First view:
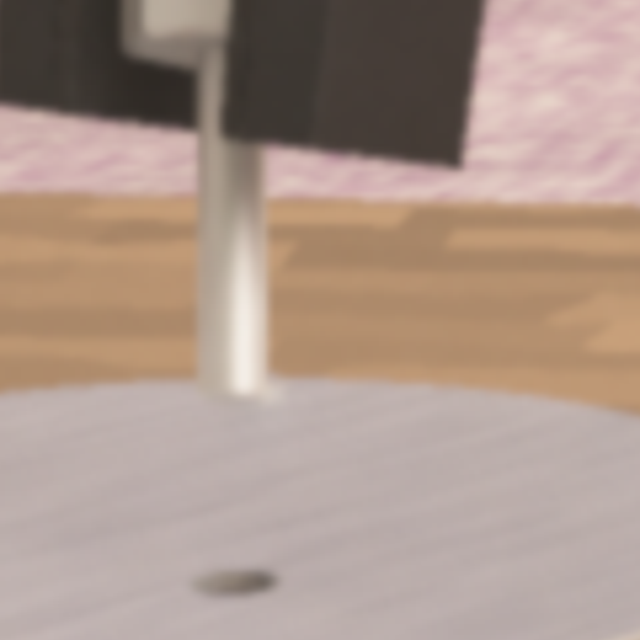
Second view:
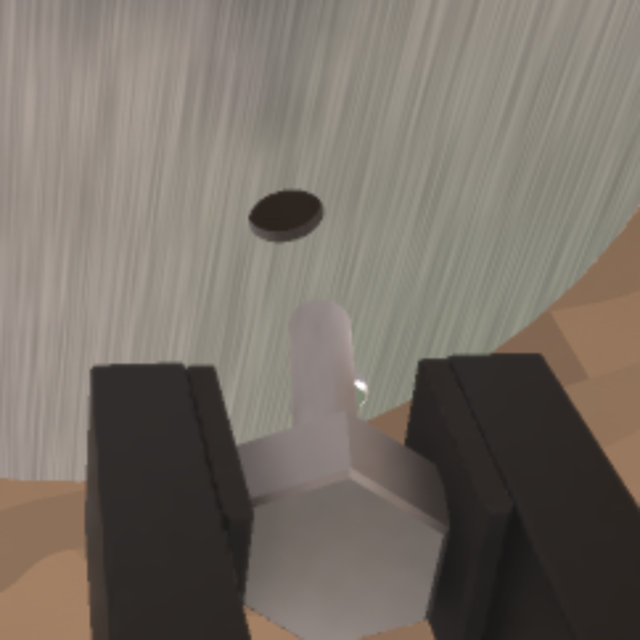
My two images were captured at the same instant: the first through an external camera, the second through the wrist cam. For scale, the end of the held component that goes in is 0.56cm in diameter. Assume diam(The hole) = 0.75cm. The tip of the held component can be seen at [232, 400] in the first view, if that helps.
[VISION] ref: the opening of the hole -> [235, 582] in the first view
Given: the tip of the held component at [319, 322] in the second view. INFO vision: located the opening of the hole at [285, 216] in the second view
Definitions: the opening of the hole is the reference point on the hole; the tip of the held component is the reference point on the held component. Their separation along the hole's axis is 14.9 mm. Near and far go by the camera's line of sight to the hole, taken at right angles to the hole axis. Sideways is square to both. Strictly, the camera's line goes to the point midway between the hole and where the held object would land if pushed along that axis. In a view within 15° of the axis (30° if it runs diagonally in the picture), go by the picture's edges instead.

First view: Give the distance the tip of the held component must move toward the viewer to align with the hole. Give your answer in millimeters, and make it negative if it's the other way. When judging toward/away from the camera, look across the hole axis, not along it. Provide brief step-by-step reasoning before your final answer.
The first view: tip at [232, 400], hole at [235, 582]
The second view: tip at [319, 322], hole at [285, 216]
Let g be the gap along the axis, d the offset away from the first view's camera, and s the offset to the right in the first view
s ≈ 0.8 mm
In the first view it looks 14.3 mm out along the axis: 0.96 g + 0.27 d = 14.3
In the second view it looks 10.4 mm out along the axis: 0.72 g - 0.6 d - 0.34 s = 10.4
Solving: g = 14.9 mm, d = 0.1 mm
=> 0.1

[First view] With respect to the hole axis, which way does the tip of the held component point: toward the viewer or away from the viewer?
Toward

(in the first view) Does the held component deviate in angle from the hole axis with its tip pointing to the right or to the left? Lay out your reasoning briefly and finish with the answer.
Tip at [232, 400]
10 mm back along its center line: [232, 273]
If it were straight, that would be at [223, 274]
The difference has a component of 9.2 px to the right
At about 12.72 px/mm, that's 9.2 / 12.72 = 0.7 mm
Its back end leans asin(0.7 / 10) = 4° that way, so its tip points to the left
=> Left
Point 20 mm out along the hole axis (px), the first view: [217, 336]
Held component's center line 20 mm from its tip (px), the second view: [326, 447]
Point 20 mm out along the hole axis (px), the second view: [322, 367]
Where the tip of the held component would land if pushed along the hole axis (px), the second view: [292, 212]
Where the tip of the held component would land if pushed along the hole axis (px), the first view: [245, 582]

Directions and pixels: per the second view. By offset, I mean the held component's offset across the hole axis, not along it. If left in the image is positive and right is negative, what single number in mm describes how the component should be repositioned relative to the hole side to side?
+0.7 mm

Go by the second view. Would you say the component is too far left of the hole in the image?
No
